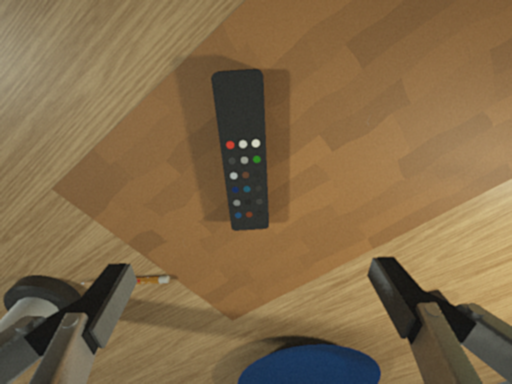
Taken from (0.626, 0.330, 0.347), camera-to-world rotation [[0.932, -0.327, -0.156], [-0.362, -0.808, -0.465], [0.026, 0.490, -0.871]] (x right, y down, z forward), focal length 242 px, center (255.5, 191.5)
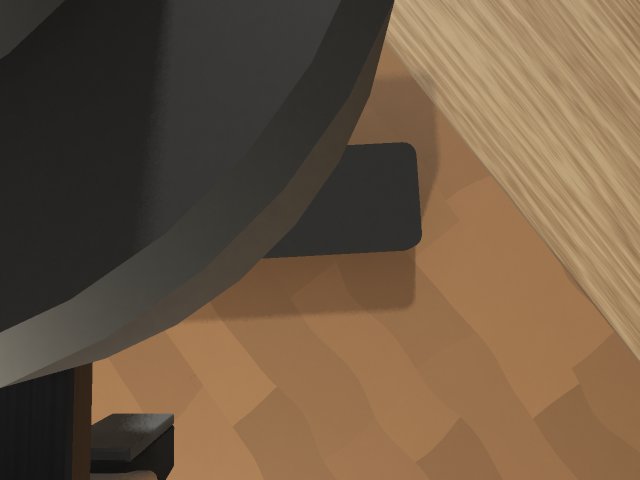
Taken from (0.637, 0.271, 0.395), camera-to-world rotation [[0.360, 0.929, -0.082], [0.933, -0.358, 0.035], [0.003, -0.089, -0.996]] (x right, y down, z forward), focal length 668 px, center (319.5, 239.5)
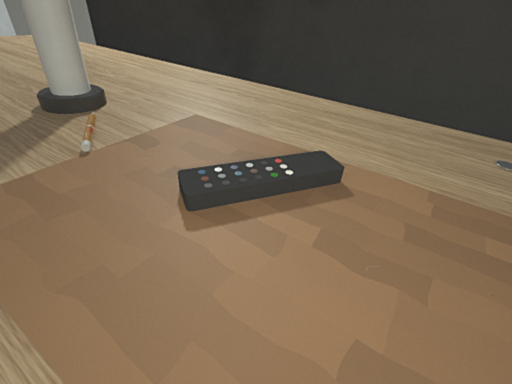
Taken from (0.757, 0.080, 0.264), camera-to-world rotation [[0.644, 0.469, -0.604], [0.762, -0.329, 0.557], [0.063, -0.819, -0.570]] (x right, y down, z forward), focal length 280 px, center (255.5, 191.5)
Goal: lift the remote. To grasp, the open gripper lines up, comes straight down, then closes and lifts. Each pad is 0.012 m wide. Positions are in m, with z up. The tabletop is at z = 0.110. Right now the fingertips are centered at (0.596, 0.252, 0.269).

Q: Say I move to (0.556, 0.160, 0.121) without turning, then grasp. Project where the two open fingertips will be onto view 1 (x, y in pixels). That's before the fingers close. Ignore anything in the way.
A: (203, 234) and (293, 232)

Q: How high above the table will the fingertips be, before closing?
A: 0.011 m

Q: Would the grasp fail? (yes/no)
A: yes

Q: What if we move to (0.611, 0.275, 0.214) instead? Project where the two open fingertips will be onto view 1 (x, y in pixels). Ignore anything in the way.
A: (171, 167) and (349, 163)

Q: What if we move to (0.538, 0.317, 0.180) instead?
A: (58, 130) and (215, 128)

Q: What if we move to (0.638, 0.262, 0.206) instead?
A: (224, 165) and (391, 162)

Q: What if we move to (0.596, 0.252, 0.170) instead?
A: (185, 176) and (316, 174)
